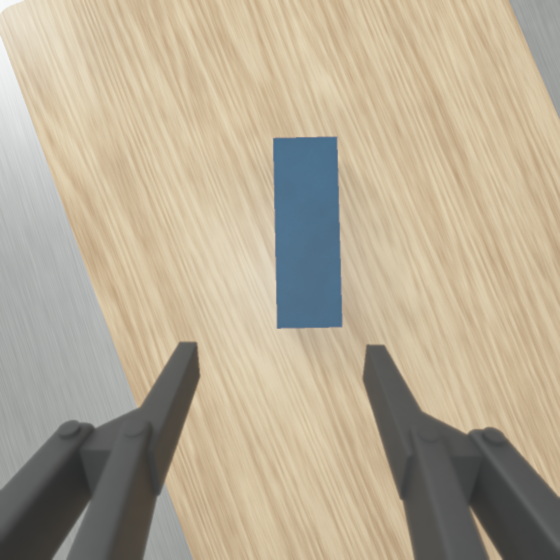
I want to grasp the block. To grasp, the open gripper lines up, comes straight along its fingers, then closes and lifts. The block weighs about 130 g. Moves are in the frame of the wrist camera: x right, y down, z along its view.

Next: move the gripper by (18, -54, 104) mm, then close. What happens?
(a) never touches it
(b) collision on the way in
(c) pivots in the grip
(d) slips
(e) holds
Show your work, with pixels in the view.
Open fingertips: (264, 237) and (354, 238)
Their height above the table: 29 mm
Way in: clear.
The fingers overlap it by 3 mm from their tips.
Width at the pads: 40 mm
Once gripped, the pads press on it head-on.
Weight: about 130 g
Center of mass: (305, 235)
The pads can hold that.
Answer: e
